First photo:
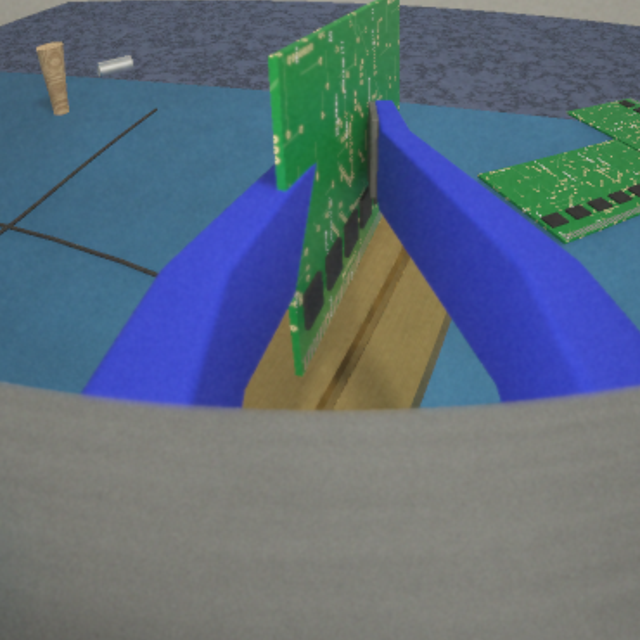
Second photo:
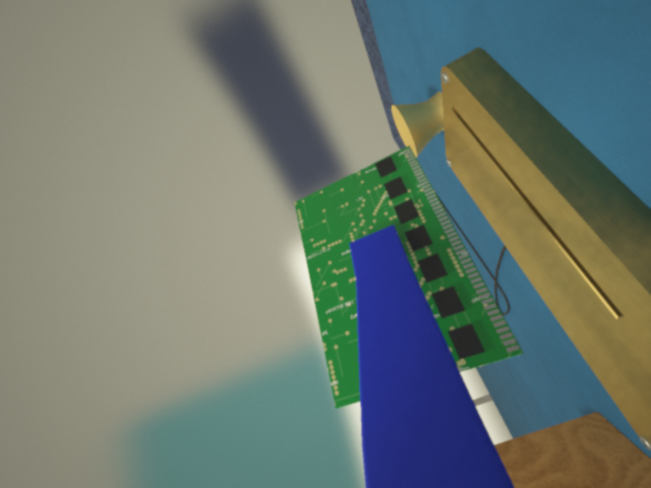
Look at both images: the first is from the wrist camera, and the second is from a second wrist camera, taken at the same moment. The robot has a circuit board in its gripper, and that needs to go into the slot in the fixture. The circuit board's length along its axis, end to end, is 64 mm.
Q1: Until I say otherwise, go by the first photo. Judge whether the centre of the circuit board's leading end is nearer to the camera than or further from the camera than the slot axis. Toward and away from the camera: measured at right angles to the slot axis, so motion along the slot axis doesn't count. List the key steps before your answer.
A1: The first photo: leading end at (361, 254), slot at (369, 322)
The second photo: leading end at (454, 226), slot at (517, 190)
Let g be the gap along the axis, d the offset away from the first photo's camera, and s the offset to the right in the first photo
s ≈ -2.4 mm
In the first photo it looks 18.5 mm out along the axis: 0.74 g + 0.68 d + 0.01 s = 18.5
In the second photo it looks 2.4 mm across the axis (down is positive): -0.74 d - 0.67 s = 2.4
Solving: g = 26.0 mm, d = -1.1 mm
So: nearer

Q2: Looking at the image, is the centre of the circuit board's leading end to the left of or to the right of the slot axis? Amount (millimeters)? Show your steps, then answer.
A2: Leading end at (361, 254), slot at (369, 322)
Gap along the axis ≈ 26.0 mm
Pushed straight in, it lands at (361, 324)
Its miss has a component of 8.3 px to the left
Scale that way ≈ 3.39 px/mm
Offset = 8.3 / 3.39 = 2.4 mm
So: 2.4 mm left

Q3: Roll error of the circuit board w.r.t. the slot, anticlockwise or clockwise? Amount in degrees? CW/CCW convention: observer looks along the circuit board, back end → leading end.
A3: 5 deg anticlockwise

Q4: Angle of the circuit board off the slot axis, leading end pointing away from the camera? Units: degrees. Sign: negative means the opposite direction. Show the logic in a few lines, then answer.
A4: If it were straight, the circuit board would be seen about 54° from end-on
It's seen about 58° from end-on
Its back end leans 58 - 54 = 4° further from the camera, so its leading end points nearer to the camera
So: -4

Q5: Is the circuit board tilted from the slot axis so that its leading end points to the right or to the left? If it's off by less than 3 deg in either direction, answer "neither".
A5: neither

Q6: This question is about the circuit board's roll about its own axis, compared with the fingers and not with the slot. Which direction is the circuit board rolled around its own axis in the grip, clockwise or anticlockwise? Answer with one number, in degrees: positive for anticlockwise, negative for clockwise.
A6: -17

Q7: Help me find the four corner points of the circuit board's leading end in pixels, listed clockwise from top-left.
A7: (393, 183), (397, 183), (307, 369), (299, 367)

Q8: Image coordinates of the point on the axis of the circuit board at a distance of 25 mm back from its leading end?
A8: (359, 169)

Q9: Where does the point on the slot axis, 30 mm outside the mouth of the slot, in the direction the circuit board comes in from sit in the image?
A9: (370, 240)

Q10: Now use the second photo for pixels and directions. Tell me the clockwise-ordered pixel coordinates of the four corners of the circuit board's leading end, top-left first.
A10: (411, 148), (519, 344), (518, 345), (411, 150)

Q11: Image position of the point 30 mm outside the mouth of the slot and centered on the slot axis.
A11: (442, 225)

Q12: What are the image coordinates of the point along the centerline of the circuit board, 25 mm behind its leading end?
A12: (394, 251)

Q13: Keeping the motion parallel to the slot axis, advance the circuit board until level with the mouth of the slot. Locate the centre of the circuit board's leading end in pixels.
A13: (519, 196)
